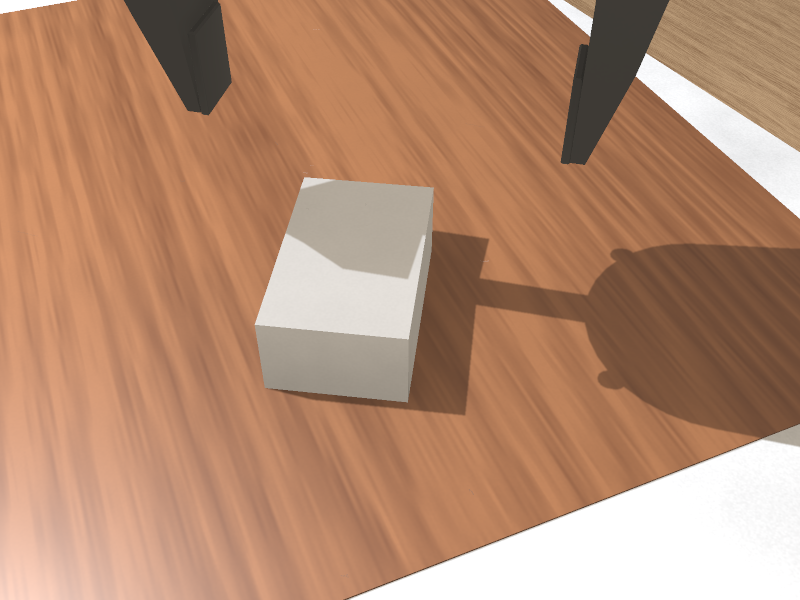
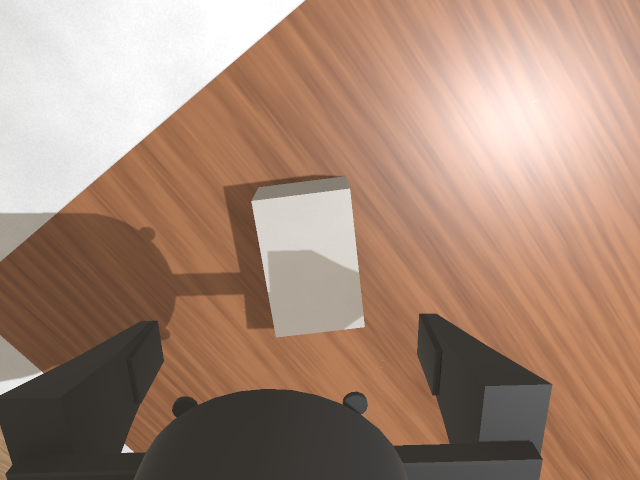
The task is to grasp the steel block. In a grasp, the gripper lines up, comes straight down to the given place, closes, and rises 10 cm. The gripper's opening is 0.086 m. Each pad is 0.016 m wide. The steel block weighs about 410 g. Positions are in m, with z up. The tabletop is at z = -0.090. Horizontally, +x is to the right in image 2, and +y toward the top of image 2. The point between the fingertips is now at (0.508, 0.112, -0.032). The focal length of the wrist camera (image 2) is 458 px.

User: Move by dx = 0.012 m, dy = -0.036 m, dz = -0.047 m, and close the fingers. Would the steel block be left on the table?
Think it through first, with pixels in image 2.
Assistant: Open fingertips: (229, 354) and (416, 349)
Their height above the table: 0.011 m
Way in: clear.
Between the pads: nothing. They close 0.008 m to the side of it.
Answer: Yes.

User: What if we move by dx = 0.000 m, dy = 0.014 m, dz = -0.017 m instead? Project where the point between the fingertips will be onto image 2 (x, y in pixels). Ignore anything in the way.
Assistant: (291, 279)

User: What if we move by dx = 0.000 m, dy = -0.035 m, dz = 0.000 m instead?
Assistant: (293, 423)
